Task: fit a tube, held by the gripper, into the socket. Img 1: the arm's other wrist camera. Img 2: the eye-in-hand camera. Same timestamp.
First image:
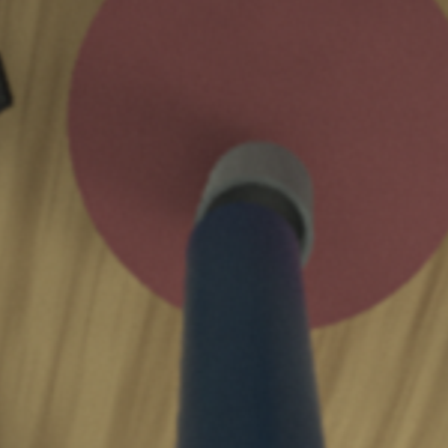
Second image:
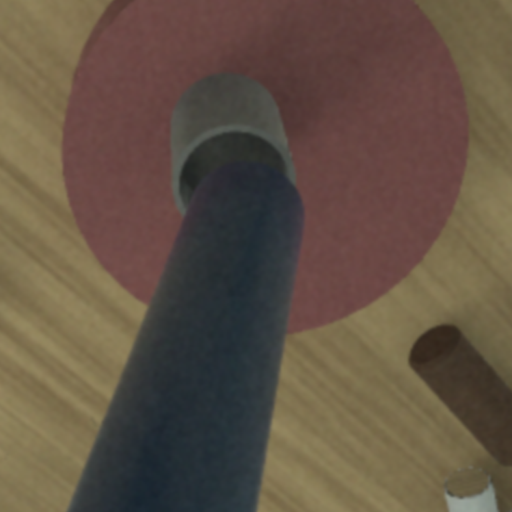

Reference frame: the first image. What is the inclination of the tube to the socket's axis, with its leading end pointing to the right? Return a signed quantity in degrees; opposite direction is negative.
-6.2
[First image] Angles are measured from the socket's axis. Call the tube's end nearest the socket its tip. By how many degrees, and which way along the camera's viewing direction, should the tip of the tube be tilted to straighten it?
8.3° away from the camera
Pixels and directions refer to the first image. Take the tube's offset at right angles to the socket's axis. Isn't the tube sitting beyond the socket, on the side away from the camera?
No
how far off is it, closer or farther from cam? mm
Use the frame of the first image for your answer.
closer, 0.8 mm
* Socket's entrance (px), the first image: (253, 236)
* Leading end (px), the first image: (242, 255)
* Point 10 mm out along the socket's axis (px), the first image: (250, 250)
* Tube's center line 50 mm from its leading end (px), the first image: (248, 396)
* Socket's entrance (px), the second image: (234, 184)
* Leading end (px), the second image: (246, 216)
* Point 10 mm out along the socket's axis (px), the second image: (237, 204)
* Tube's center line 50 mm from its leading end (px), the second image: (211, 343)
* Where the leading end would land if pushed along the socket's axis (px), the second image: (241, 182)
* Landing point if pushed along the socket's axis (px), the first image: (247, 231)
